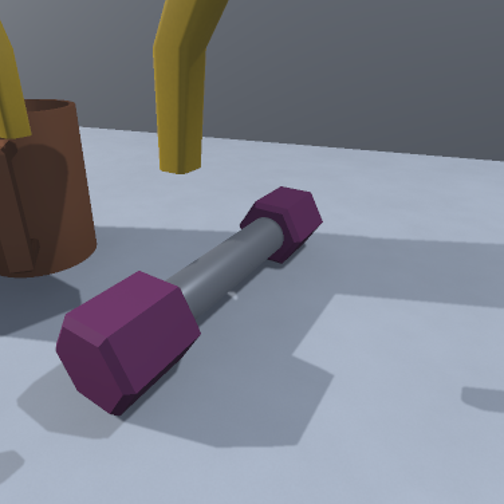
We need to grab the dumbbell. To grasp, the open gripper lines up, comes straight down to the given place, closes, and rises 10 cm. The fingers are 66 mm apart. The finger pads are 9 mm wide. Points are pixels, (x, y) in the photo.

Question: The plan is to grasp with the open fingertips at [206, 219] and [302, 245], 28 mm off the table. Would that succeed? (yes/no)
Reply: no
